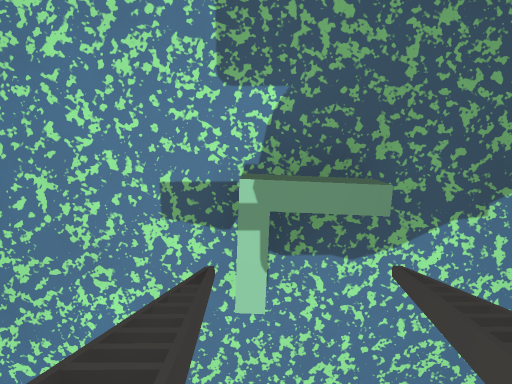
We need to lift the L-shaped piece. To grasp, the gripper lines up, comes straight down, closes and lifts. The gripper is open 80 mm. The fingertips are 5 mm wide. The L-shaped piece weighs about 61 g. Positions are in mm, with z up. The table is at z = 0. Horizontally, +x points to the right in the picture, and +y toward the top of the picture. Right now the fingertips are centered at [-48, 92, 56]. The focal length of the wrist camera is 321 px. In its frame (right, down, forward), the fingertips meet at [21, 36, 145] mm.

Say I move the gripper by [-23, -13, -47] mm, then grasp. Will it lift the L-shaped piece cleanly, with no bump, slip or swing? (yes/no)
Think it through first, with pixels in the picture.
Open fingertips: [187, 260] and [319, 260]
Their height above the table: 8 mm
Way in: clear.
The fingers overlap it by 22 mm from their tips.
Width at the pads: 16 mm
Once gripped, the pads press on it head-on.
Weight: about 61 g
Center of mass: [285, 219], 33 mm horizontally from the middle of where it's gripped
The pads can hold that.
Answer: yes

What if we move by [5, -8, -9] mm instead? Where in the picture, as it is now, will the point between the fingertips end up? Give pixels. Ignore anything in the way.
[309, 279]

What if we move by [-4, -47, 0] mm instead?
[293, 364]
